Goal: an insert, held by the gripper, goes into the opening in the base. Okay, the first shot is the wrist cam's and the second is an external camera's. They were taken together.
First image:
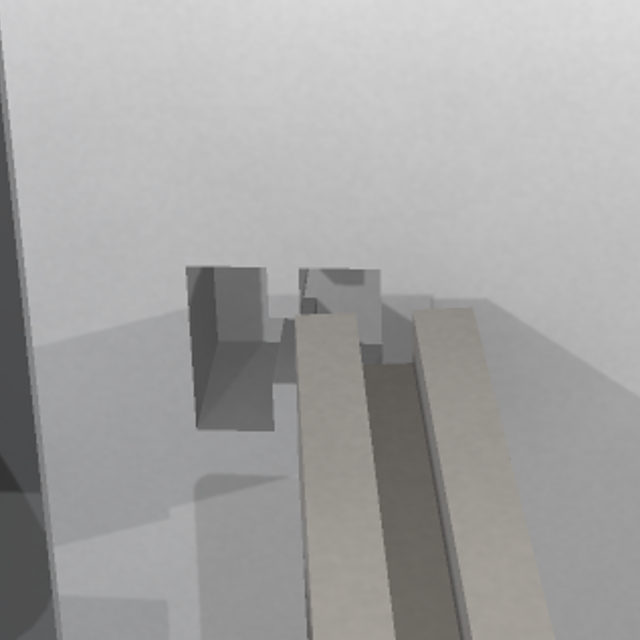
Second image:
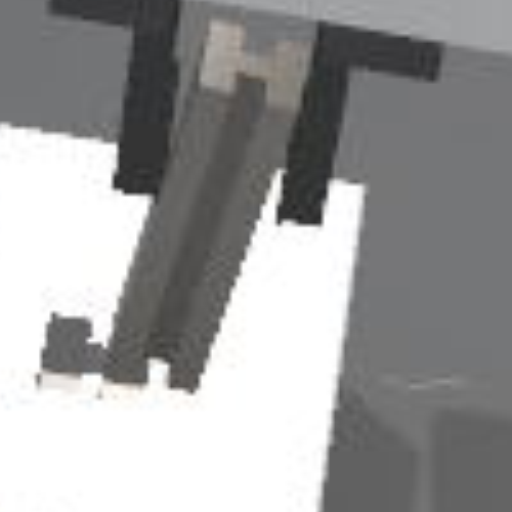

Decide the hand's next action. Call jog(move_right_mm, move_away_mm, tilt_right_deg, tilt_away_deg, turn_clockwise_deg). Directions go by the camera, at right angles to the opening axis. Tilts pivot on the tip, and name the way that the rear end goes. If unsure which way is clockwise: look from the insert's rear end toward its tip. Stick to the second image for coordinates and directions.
jog(-8.0, 0.4, -8, -1, -1)
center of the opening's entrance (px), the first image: (286, 351)
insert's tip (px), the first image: (384, 388)
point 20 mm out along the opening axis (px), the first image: (254, 532)
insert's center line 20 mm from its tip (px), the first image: (410, 575)
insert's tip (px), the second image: (155, 349)
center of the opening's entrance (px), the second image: (95, 359)
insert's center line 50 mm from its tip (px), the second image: (248, 84)
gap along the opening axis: 4.0 mm
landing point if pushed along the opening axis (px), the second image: (152, 369)
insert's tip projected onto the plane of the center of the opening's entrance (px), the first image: (387, 356)
